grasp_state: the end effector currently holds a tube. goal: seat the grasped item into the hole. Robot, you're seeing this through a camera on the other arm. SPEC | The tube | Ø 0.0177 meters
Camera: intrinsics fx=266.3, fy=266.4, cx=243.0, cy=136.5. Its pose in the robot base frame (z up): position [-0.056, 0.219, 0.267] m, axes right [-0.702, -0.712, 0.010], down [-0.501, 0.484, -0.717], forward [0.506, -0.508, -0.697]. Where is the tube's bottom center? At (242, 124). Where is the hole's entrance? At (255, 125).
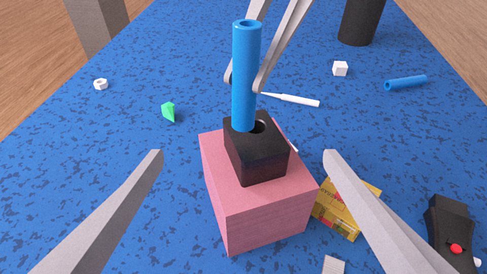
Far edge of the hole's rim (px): (255, 119)
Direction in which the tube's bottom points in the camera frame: [-0.04, 0.75, 0.66]
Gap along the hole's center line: 18 mm
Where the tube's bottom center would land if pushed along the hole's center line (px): (242, 141)
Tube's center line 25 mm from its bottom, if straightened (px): (243, 98)
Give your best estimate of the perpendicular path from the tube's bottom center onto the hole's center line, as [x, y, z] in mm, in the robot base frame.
[6.0, -21.3, 0.0]
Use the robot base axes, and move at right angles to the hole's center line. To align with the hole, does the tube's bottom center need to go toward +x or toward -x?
+x
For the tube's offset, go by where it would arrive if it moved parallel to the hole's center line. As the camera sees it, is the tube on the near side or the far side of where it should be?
the near side
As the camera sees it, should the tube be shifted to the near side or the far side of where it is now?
the far side
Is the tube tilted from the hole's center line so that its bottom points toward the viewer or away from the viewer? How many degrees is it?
3 degrees toward
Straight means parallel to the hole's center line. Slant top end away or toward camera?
toward
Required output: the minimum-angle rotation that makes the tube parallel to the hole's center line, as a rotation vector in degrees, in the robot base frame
[-3, -1, 0]
